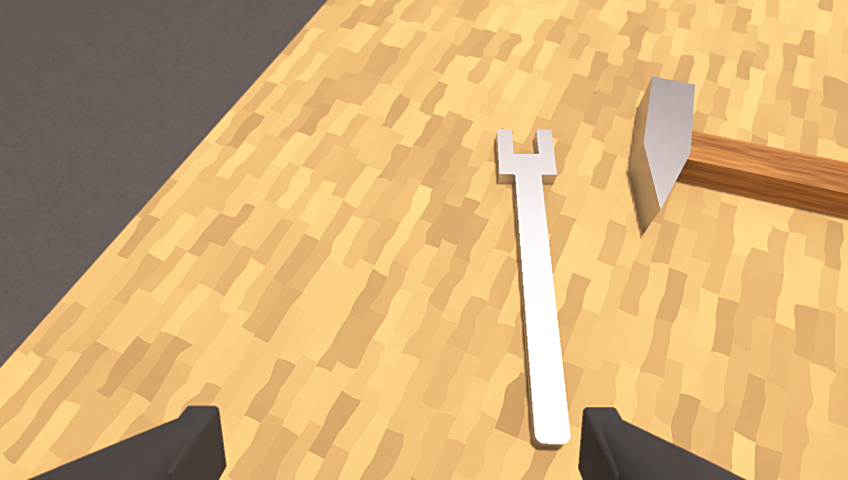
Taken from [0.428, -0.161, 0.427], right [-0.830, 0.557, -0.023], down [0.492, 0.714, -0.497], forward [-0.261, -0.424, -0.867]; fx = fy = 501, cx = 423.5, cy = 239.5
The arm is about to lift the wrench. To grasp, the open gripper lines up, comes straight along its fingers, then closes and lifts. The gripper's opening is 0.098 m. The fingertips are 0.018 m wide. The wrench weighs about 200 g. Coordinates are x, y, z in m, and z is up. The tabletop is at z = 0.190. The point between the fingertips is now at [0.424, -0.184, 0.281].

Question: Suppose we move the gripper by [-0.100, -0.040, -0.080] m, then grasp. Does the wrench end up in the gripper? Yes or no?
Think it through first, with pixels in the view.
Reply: Open fingertips: [438, 272] and [634, 271]
Their height above the table: 0.010 m
Way in: clear.
The fingers overlap it by 0.006 m from their tips.
Width at the pads: 0.014 m
Once gripped, the pads press on it head-on.
Weight: about 200 g
Center of mass: [533, 249]
The pads can hold that.
Answer: Yes

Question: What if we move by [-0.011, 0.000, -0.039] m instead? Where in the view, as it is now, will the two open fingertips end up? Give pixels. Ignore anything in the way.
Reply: [293, 435] and [575, 437]

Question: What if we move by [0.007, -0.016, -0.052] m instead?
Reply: [242, 431] and [501, 432]

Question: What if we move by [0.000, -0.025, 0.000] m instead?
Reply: [191, 364] and [522, 364]
